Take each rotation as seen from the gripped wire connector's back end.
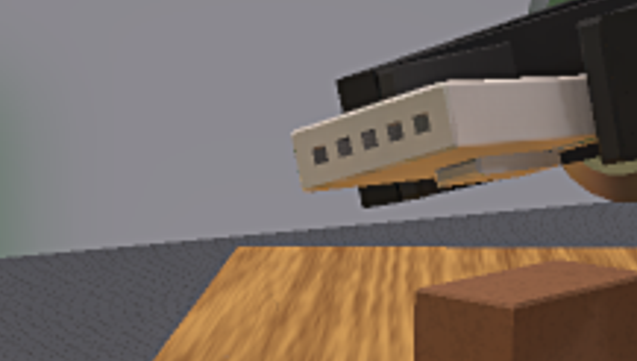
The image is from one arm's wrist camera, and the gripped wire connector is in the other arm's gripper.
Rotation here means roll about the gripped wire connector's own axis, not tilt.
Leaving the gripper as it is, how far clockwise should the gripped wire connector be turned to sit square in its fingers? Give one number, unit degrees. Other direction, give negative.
-4
